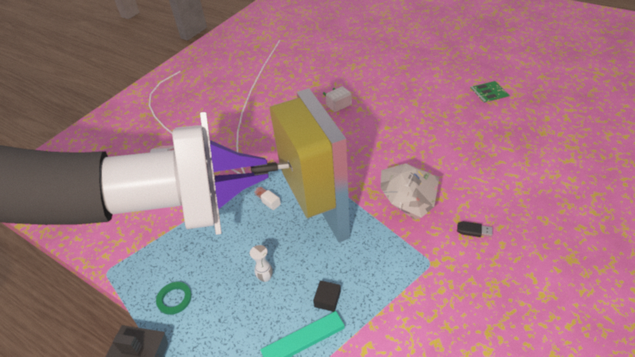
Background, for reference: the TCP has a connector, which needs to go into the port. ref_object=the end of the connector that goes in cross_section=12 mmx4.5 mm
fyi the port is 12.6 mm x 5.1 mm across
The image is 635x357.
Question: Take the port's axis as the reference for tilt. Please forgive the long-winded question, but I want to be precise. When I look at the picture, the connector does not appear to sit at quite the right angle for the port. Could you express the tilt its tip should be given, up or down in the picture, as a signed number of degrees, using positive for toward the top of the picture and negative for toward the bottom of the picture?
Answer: +12°
